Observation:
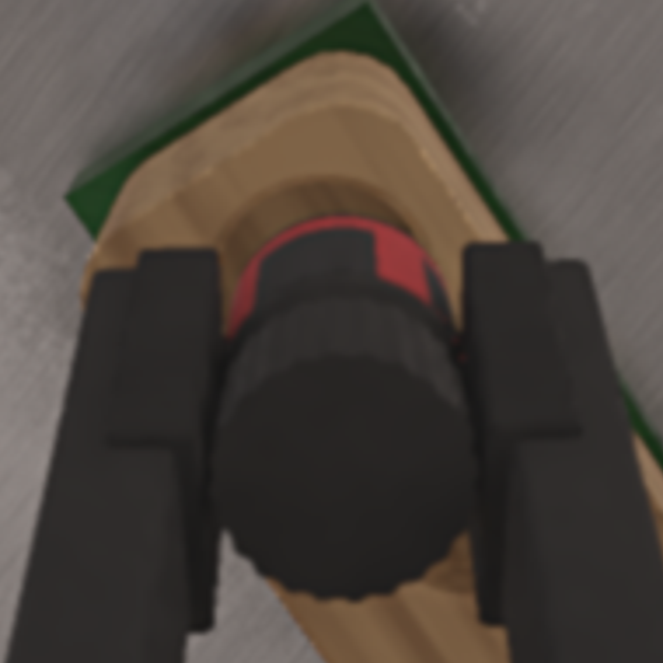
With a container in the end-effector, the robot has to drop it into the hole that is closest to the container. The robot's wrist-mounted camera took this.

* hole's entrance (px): (322, 288)
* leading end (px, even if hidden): (341, 312)
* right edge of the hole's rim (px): (428, 287)
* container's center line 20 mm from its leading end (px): (342, 395)
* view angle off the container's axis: 22°
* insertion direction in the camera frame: [-0.02, -0.16, 0.99]
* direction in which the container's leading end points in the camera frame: [-0.02, -0.16, 0.99]
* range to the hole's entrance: 17.6 cm
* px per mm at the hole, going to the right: 8.3
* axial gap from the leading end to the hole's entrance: 18.9 mm
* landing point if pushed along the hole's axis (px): (340, 251)
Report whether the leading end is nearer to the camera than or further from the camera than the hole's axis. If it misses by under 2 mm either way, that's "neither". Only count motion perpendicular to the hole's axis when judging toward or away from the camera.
nearer
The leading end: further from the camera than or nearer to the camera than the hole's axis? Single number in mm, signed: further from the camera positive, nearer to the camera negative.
-4.6
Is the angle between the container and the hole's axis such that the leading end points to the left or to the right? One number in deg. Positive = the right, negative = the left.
0
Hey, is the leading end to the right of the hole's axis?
yes
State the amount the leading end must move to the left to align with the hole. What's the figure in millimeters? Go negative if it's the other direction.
2.2
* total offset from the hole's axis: 5.1 mm
